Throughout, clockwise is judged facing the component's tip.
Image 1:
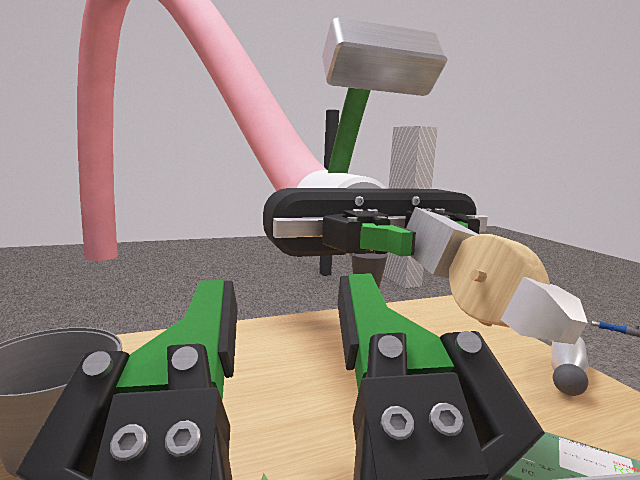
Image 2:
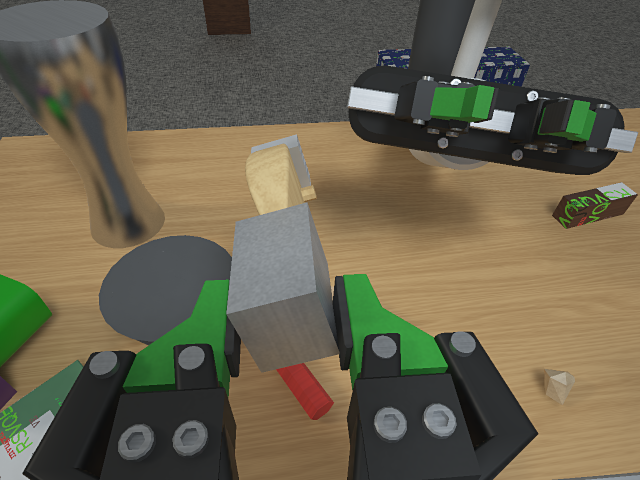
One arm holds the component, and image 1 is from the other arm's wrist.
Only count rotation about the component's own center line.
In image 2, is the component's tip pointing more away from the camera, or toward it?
Away

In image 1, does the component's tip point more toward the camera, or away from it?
Toward

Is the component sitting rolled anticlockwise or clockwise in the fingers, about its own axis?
Clockwise
